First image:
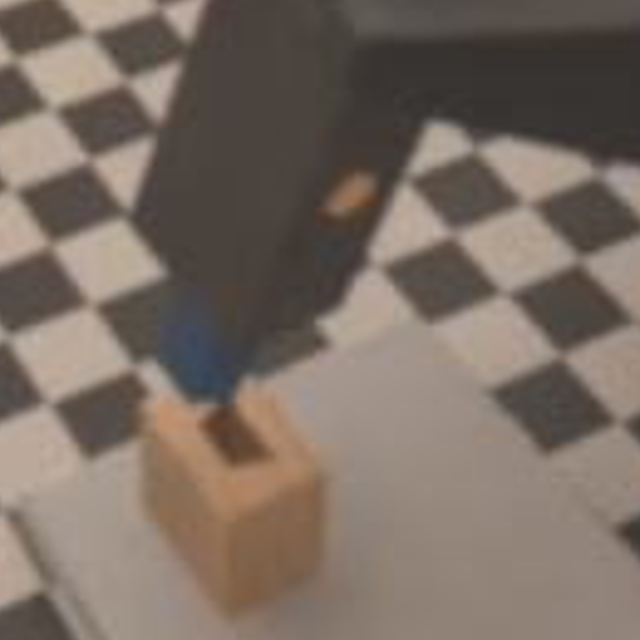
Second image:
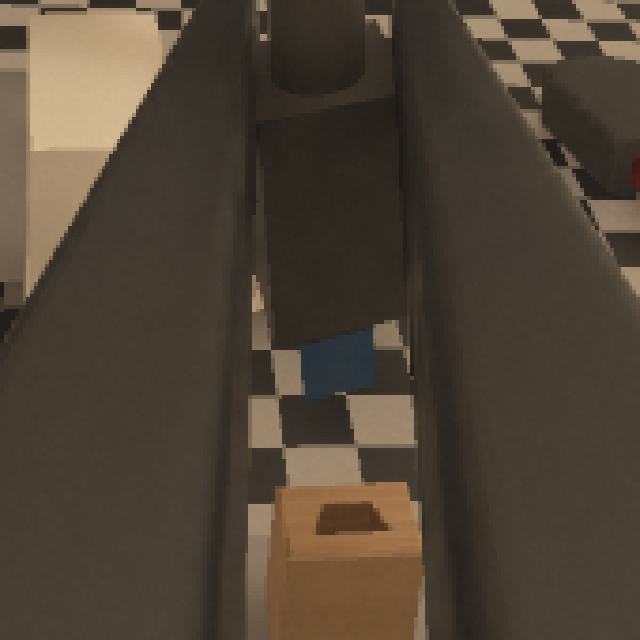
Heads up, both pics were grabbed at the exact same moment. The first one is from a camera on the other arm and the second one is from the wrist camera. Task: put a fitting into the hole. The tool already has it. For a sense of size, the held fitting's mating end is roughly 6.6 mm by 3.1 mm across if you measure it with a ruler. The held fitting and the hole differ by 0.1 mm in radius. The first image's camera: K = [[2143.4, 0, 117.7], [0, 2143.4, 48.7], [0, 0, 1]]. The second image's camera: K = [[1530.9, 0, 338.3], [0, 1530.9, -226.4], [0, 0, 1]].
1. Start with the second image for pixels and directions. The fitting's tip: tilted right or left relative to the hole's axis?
Right
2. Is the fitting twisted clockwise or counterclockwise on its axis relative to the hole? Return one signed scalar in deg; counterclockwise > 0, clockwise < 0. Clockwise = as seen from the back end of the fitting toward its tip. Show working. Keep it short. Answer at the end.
Across its tip, its midline runs from [300, 388] to [369, 371]
Matched to the hole, that would run from [300, 385] to [369, 374]
So it's rolled about 6° counterclockwise
Answer: 6
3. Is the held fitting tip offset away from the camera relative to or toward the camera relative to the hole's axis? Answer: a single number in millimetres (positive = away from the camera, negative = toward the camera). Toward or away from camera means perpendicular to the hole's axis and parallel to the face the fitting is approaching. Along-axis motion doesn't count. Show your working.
The second image: tip at [335, 379], hole at [349, 516]
The first image: tip at [187, 375], hole at [232, 434]
Let g be the gap along the axis, d the offset away from the second image's camera, and s the offset to the right in the second image
s ≈ -2.7 mm
In the second image it looks 10.8 mm out along the axis: 0.73 g + 0.68 d + 0.01 s = 10.8
In the first image it looks -3.1 mm across the axis (right is positive): -0.95 d - 0.32 s = -3.1
Solving: g = 10.9 mm, d = 4.2 mm
Answer: 4.2
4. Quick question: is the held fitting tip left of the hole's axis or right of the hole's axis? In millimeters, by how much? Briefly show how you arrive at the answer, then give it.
Tip at [335, 379], hole at [349, 516]
Gap along the axis ≈ 11.0 mm
Pushed straight in, it lands at [324, 478]
Its miss has a component of 29.5 px left
Scale that way ≈ 11.01 px/mm
Offset = 29.5 / 11.01 = 2.7 mm
Answer: Left, 2.7 mm
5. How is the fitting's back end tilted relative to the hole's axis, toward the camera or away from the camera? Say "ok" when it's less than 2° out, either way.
Toward
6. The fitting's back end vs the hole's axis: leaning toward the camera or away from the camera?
Toward
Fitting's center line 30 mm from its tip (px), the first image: [316, 63]
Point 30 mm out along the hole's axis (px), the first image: [237, 132]
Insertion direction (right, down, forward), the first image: [0.02, 0.75, 0.66]
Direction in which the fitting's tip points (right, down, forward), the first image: [-0.23, 0.71, 0.67]
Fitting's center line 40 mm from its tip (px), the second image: [317, 36]
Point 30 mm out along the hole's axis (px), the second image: [383, 229]
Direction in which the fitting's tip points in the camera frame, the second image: [0.03, 0.86, 0.51]
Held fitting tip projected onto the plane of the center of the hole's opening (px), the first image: [187, 476]
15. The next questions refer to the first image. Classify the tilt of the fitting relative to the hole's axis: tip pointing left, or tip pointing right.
Left
